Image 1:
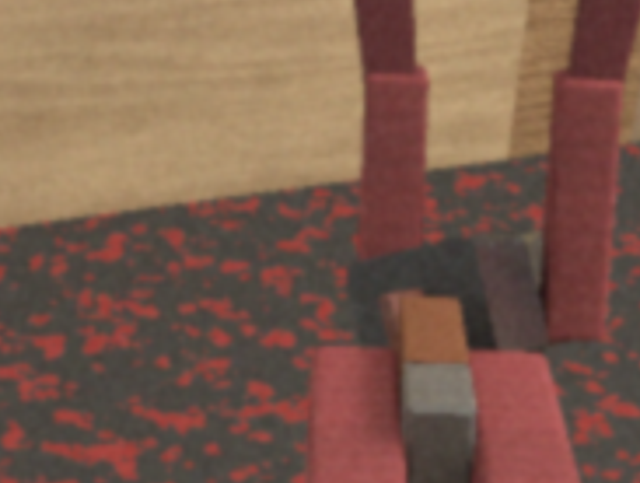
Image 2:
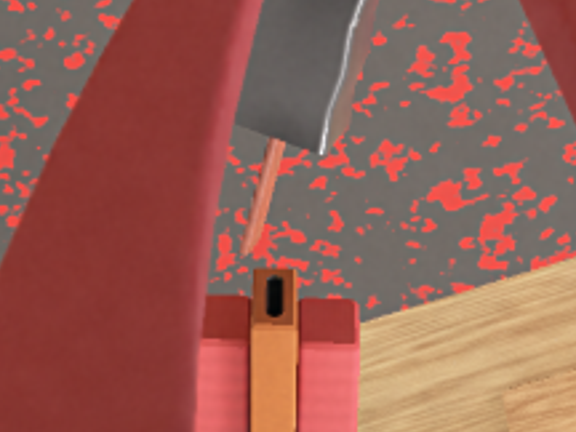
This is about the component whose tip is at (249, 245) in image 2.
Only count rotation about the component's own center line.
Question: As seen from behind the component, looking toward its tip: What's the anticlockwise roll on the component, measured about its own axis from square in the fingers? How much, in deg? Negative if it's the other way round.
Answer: -15
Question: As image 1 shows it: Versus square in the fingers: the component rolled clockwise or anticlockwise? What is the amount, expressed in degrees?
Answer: Anticlockwise, 15°
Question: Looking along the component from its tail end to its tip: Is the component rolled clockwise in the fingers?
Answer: Yes
